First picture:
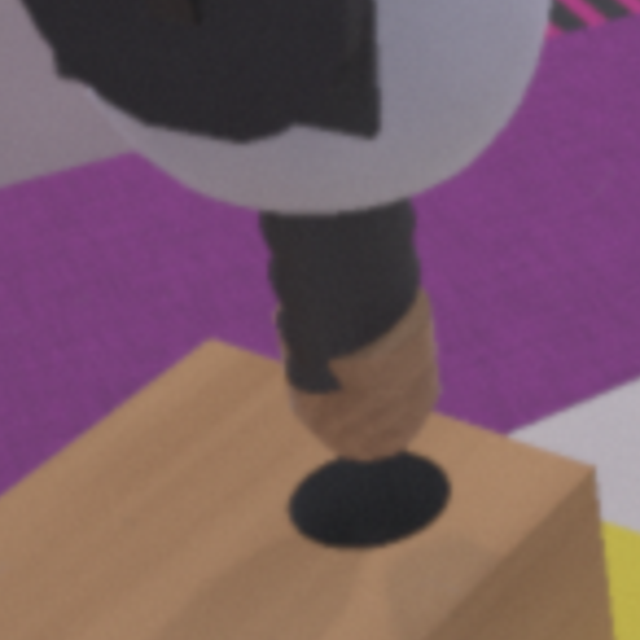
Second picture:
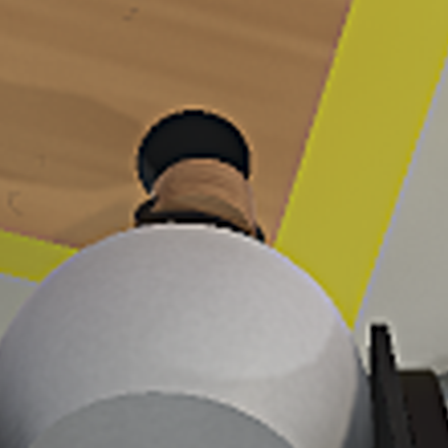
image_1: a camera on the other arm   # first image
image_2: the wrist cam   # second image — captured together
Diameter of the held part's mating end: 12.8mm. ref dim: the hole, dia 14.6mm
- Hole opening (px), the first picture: x=369, y=497
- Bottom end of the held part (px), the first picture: x=369, y=424
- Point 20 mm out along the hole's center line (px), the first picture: x=328, y=308
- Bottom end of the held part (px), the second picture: x=204, y=191
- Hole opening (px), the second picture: x=193, y=163
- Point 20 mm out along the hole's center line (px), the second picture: x=191, y=232
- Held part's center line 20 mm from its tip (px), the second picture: x=194, y=281
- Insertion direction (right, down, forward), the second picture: [0.00, -0.29, 0.96]
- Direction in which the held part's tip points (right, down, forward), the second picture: [0.06, -0.37, 0.93]
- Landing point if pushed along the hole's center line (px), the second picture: x=204, y=168
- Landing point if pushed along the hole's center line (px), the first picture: x=382, y=489

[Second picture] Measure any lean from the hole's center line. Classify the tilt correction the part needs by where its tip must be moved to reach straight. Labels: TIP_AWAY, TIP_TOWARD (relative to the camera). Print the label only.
TIP_AWAY

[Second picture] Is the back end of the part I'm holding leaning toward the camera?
No.
